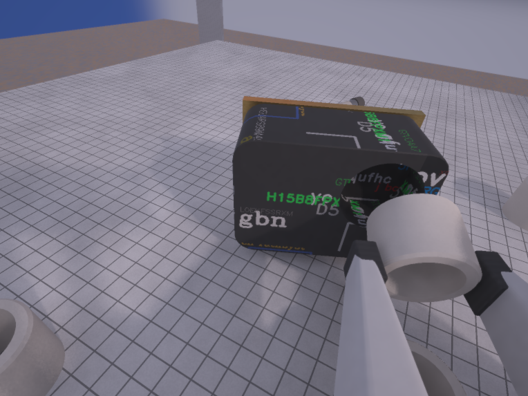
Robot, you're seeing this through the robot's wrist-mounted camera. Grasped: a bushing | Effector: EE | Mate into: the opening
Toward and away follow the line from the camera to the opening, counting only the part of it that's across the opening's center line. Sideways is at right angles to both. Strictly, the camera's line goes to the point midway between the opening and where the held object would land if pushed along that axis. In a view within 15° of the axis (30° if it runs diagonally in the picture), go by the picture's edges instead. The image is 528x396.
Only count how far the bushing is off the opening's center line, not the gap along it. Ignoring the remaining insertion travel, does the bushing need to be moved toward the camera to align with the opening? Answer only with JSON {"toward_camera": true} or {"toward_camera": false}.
{"toward_camera": true}
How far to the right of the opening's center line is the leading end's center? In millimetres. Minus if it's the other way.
8.1
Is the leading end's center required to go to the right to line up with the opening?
No
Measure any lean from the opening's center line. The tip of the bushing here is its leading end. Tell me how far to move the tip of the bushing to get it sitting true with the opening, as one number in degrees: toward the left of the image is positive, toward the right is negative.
10°
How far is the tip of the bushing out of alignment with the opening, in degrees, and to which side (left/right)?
10 degrees, right
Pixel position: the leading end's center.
(411, 223)
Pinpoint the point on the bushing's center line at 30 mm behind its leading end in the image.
(422, 280)
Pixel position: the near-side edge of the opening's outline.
(366, 168)
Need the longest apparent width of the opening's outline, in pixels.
88 px
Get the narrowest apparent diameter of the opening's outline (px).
61 px
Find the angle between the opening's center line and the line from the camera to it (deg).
41 degrees
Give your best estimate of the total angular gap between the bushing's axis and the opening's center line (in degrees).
10 degrees
